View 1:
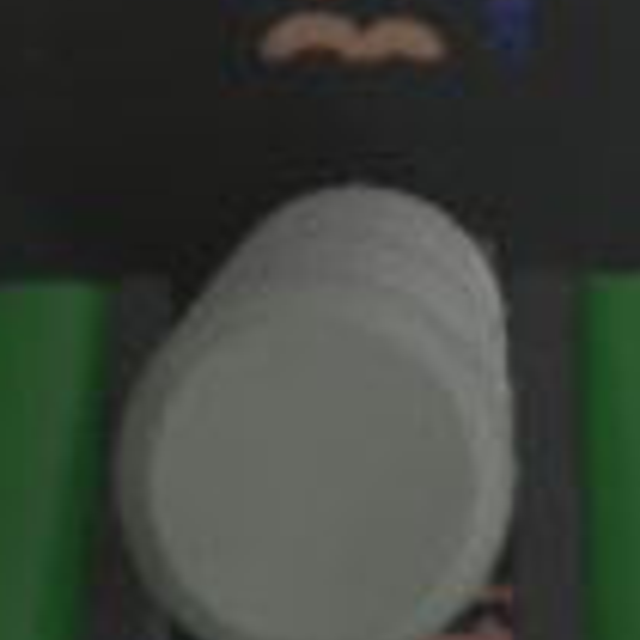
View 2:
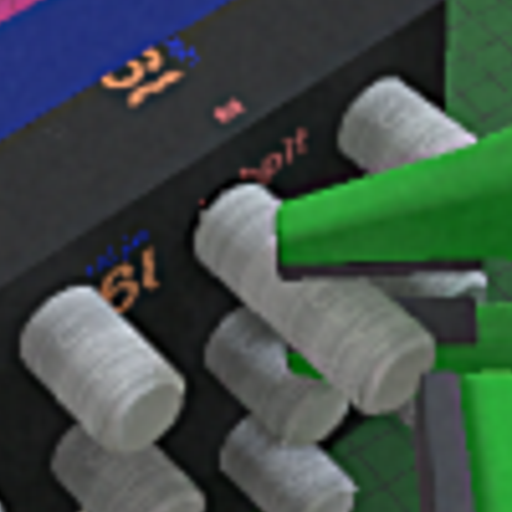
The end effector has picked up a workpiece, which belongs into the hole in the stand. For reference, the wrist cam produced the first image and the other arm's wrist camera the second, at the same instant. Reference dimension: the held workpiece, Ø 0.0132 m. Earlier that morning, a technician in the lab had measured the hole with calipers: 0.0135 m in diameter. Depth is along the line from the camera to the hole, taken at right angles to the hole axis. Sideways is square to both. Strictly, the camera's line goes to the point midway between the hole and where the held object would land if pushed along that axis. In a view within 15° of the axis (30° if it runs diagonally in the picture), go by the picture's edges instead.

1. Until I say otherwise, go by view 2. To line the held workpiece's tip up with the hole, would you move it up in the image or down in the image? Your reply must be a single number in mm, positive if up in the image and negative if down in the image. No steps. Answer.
0
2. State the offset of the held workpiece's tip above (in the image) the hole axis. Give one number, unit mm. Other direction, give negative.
0
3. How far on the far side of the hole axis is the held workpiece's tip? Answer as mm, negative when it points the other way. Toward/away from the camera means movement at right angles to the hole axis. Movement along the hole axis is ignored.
0
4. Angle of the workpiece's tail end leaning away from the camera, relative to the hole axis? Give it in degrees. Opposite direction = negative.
-0.1
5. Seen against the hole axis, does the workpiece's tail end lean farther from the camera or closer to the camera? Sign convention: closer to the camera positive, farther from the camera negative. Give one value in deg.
0.1
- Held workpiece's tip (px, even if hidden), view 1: (359, 329)
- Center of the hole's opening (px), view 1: (359, 328)
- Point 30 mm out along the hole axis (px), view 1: (322, 449)
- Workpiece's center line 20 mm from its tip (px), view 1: (337, 400)
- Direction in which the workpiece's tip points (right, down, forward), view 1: [-0.01, 0.05, 1.00]
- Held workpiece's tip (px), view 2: (225, 218)
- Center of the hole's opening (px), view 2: (224, 218)
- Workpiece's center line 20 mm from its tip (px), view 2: (320, 304)
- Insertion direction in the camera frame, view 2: [-0.63, -0.52, 0.58]
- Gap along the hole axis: 0 mm
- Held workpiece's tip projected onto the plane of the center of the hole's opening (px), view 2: (224, 217)
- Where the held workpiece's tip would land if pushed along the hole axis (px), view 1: (359, 328)
